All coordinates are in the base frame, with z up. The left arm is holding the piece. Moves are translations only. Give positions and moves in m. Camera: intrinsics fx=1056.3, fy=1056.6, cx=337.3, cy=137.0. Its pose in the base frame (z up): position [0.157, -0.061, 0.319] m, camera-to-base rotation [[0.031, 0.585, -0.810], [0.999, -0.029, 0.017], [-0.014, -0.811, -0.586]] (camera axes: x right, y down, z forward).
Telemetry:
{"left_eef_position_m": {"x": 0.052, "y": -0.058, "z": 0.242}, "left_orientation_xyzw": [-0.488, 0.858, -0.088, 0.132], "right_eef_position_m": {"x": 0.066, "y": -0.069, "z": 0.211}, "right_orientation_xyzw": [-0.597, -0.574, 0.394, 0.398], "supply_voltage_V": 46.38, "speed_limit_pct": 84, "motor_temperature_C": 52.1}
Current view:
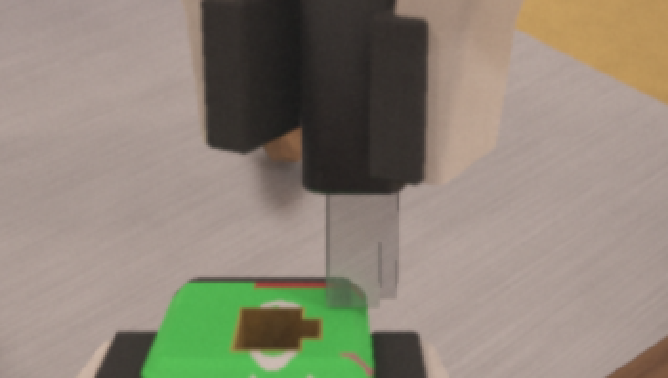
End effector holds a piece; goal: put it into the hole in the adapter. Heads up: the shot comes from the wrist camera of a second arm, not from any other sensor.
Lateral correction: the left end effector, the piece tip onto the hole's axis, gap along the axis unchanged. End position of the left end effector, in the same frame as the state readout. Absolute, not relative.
{"x": 0.062, "y": -0.068, "z": 0.247}
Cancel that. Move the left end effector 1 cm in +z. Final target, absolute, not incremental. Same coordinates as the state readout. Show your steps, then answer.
Now at {"x": 0.052, "y": -0.058, "z": 0.242}
Move by {"x": 0.000, "y": 0.000, "z": 0.010}
x: 0.052 + 0.000 = 0.052
y: -0.058 + 0.000 = -0.058
z: 0.242 + 0.010 = 0.252
Final answer: {"x": 0.052, "y": -0.058, "z": 0.252}
